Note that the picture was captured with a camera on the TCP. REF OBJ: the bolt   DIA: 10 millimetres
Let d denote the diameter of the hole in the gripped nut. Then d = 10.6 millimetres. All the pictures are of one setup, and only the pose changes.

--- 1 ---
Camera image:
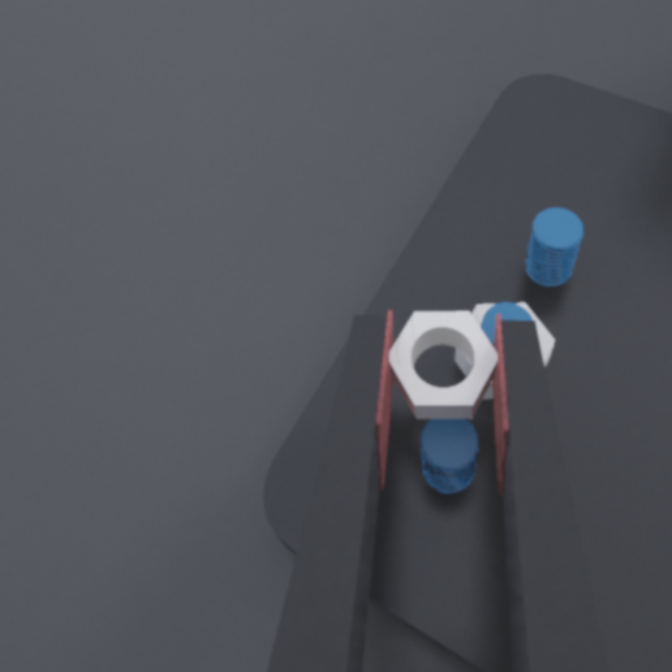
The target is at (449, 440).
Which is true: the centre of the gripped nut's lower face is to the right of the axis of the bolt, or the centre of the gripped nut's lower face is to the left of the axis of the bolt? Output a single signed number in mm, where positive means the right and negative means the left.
-1.5
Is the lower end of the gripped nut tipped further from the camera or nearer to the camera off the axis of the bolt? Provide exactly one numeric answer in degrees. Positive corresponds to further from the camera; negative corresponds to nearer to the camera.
4
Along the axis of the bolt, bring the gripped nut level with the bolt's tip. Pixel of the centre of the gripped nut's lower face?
(443, 374)

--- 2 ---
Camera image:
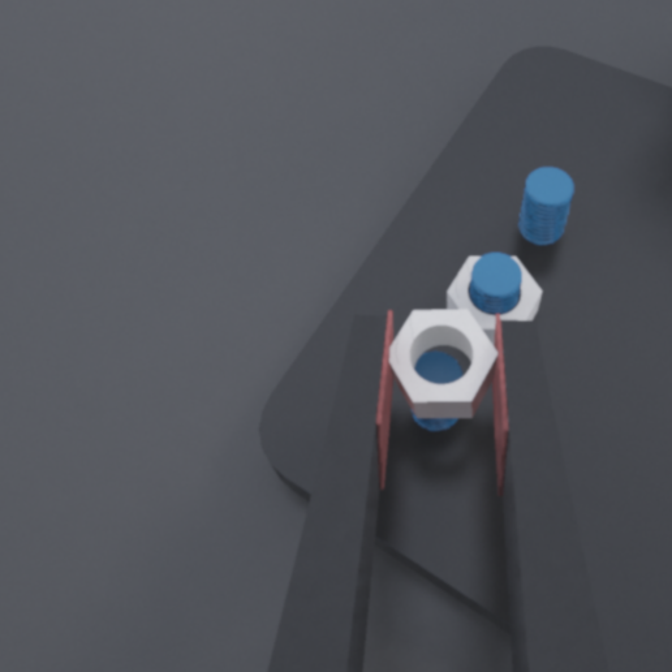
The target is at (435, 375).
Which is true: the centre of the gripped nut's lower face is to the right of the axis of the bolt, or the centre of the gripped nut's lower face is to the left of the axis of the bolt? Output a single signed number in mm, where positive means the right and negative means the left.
1.4
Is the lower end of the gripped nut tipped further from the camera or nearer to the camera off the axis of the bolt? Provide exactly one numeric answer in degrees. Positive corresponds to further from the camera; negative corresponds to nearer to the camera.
1
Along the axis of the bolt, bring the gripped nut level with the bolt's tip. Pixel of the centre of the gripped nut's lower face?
(443, 376)

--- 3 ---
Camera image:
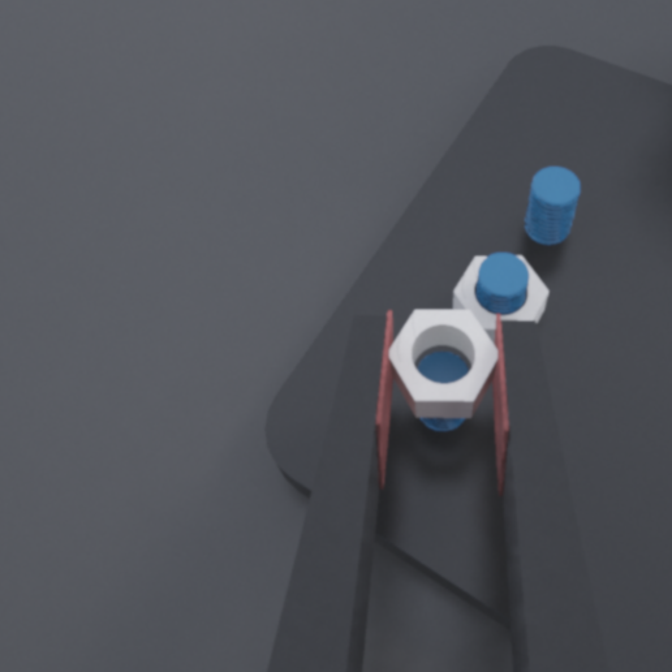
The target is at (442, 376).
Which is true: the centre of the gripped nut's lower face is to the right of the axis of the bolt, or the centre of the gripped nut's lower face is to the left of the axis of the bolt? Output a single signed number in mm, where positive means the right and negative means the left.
0.0
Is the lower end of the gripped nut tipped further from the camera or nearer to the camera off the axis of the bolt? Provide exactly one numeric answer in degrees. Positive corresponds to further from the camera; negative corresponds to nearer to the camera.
0
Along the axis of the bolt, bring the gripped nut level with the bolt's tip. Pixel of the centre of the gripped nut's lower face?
(442, 376)

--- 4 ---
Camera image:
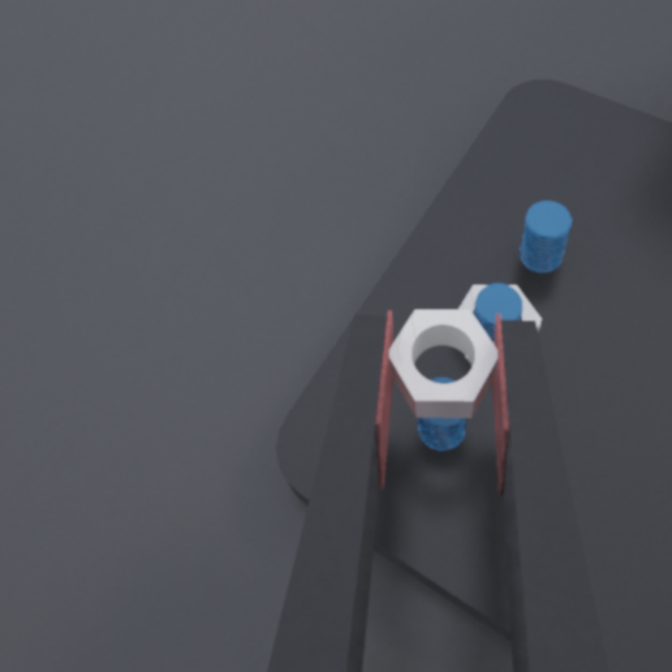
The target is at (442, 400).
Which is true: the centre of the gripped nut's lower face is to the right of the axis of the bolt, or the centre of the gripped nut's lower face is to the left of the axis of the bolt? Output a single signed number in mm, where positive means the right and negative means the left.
0.0
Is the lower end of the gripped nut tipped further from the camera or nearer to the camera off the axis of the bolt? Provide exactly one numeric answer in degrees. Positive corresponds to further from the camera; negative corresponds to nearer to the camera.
0
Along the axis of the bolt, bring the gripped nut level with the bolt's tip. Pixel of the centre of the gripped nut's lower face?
(442, 400)

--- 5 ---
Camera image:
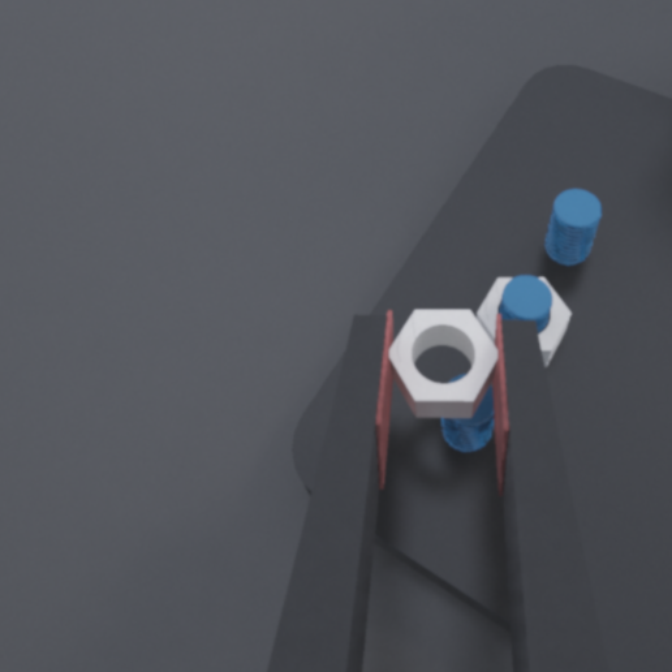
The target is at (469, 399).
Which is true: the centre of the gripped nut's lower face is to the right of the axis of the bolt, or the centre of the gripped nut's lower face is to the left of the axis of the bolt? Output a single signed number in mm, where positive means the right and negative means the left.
-4.9
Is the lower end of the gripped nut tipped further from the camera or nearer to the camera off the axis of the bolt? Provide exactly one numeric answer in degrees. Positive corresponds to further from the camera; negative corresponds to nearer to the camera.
0
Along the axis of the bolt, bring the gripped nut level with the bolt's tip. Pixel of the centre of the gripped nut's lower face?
(442, 385)

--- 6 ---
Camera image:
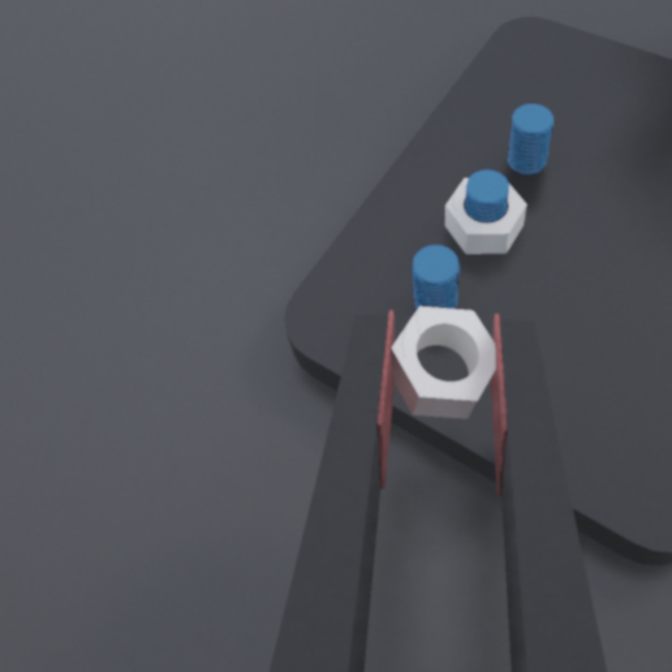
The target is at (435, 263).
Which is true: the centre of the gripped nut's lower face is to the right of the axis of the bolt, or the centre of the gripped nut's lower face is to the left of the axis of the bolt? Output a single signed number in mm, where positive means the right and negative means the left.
0.7
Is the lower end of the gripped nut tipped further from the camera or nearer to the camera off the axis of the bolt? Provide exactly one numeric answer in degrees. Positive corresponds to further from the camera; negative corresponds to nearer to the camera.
1
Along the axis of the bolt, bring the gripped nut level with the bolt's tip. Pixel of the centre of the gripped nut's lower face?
(438, 399)

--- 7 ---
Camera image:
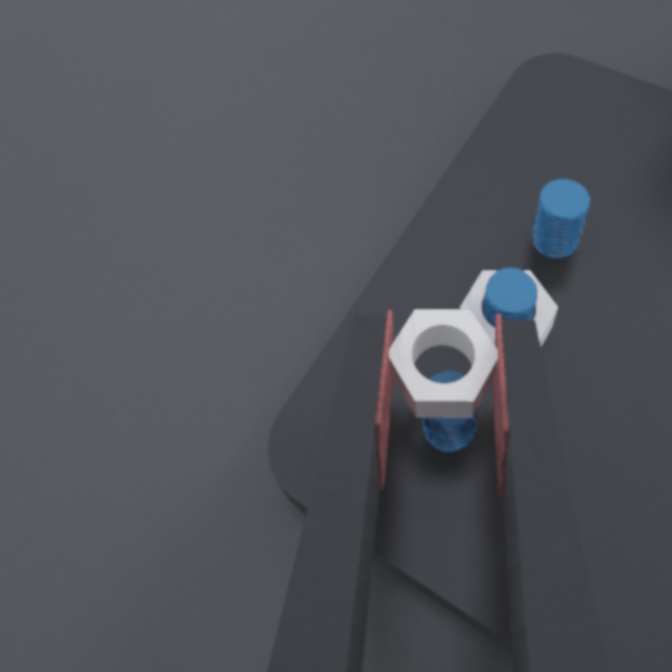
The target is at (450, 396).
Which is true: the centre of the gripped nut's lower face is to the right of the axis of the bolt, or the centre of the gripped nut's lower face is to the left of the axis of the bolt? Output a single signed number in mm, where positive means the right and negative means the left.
-1.3
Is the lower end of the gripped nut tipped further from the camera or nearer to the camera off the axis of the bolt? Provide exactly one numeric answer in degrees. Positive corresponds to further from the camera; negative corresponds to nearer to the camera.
0
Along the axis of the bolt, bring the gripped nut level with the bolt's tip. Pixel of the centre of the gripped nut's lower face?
(442, 373)

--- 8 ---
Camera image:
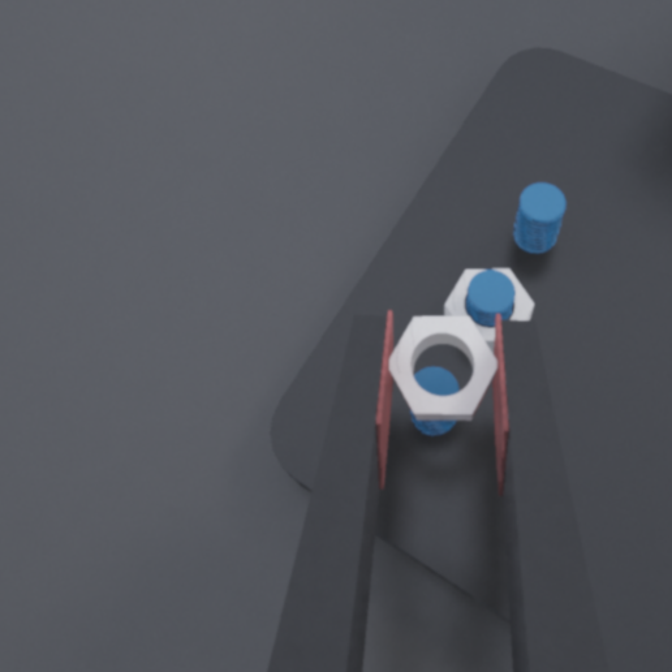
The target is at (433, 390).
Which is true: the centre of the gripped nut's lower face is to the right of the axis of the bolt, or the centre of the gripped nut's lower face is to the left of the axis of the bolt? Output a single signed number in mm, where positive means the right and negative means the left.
1.7
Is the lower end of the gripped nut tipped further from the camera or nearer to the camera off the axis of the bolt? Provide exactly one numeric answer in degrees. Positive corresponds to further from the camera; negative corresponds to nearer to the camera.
7
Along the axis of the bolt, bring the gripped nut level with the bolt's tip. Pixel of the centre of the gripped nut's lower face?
(442, 392)
